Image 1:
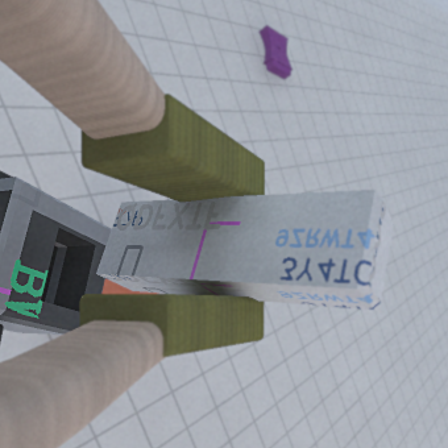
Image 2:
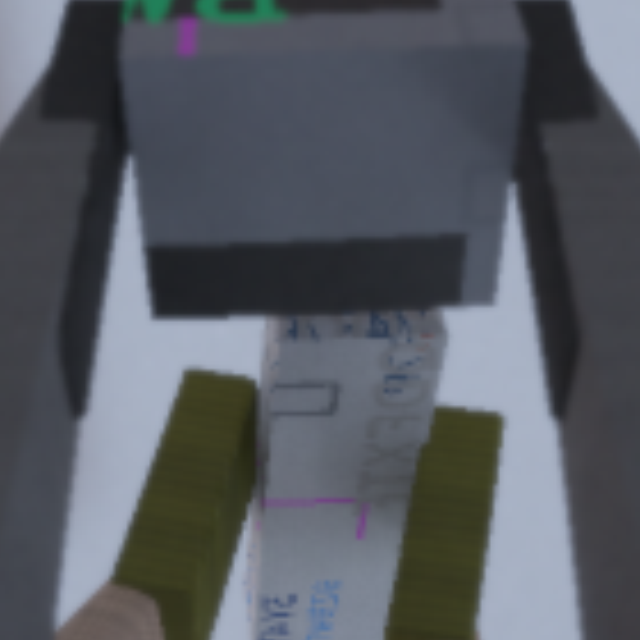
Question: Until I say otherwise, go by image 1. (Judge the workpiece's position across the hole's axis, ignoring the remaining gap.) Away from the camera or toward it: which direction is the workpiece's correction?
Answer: Toward the camera.
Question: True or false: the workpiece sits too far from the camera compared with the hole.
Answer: True
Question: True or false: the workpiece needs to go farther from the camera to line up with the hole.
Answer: False
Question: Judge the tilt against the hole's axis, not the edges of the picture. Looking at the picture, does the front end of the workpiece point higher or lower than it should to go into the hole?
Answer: higher
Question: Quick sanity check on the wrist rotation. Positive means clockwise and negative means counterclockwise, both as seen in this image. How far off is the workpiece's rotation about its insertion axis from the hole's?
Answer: 4°
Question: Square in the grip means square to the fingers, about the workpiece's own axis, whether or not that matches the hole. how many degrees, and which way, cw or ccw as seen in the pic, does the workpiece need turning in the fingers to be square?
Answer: 19° ccw
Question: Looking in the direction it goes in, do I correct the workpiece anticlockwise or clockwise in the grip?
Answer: anticlockwise
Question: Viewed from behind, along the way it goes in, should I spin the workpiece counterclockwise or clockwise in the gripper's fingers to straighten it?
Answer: counterclockwise
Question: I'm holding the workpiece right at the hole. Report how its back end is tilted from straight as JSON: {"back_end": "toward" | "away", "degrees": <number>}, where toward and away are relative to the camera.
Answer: {"back_end": "toward", "degrees": 6}
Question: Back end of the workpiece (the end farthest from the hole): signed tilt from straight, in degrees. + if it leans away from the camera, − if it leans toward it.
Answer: -6°
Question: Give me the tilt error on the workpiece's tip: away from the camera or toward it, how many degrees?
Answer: Away from the camera, 6°
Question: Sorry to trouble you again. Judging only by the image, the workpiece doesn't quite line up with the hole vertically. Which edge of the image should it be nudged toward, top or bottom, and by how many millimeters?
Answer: Bottom, 4.9 mm
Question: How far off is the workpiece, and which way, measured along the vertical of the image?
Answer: 4.9 mm toward the top
